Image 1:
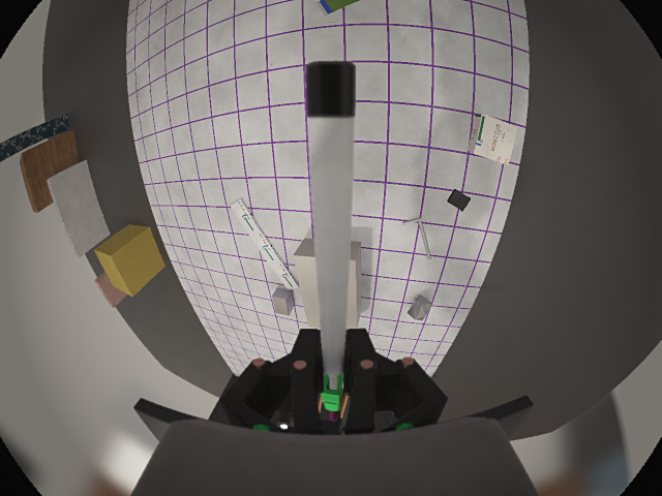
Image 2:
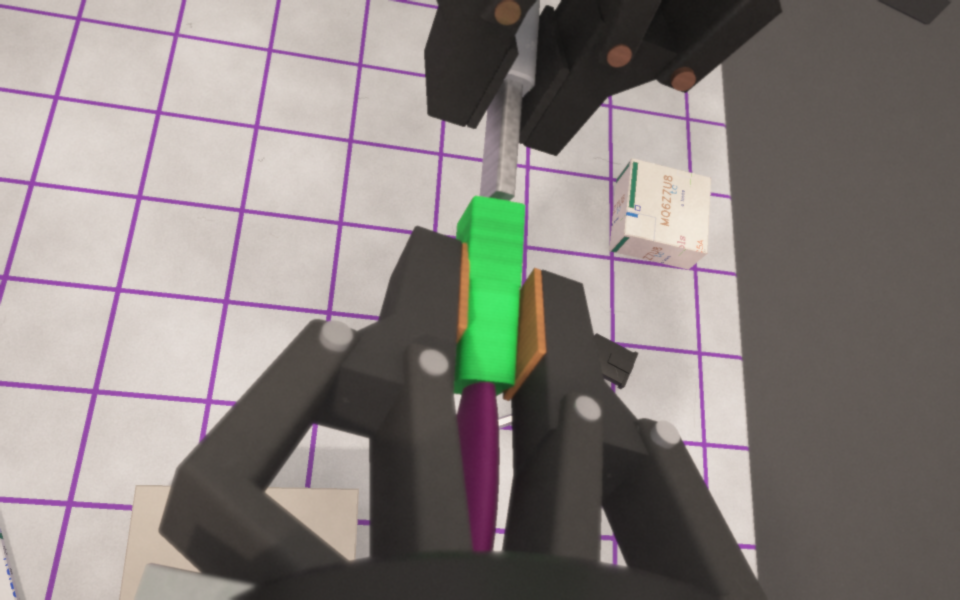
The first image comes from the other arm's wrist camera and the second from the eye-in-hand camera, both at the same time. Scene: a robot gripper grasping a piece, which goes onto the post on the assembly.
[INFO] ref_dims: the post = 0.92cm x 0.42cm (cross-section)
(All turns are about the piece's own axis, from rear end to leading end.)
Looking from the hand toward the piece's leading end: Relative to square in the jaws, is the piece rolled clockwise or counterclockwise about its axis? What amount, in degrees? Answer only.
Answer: counterclockwise, 6 degrees

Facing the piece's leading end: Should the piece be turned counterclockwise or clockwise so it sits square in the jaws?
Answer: counterclockwise
